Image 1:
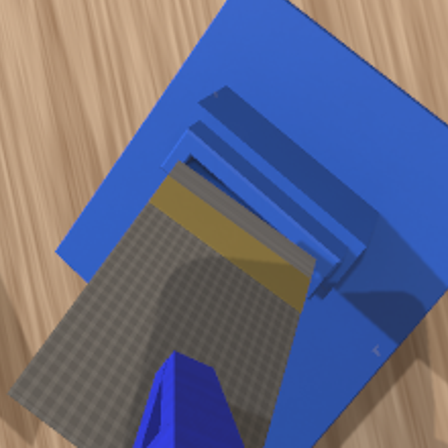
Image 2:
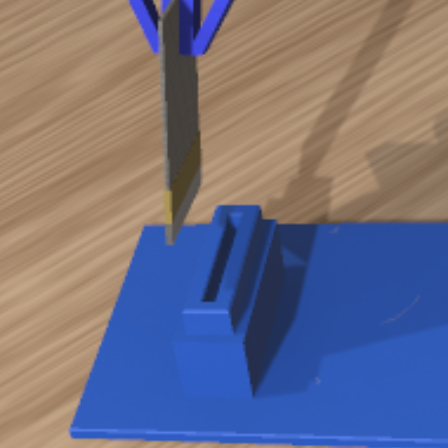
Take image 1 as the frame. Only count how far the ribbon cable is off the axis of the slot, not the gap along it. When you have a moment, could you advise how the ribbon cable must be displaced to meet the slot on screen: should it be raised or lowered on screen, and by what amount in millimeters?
Lowered, 4.1 mm
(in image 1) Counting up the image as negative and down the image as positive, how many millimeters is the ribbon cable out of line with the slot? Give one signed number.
-4.1 mm
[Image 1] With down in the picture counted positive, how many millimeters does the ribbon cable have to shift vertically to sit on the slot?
4.1 mm
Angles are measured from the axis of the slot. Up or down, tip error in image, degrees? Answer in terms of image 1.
Up 10°
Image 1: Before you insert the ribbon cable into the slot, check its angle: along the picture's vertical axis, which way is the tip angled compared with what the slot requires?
Up
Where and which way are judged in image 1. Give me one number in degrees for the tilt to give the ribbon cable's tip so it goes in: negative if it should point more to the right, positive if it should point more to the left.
-4°
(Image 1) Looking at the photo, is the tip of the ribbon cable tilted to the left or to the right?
To the left.
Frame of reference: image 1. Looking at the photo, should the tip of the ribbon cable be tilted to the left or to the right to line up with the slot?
To the right.
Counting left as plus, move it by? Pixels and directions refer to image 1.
3.1 mm
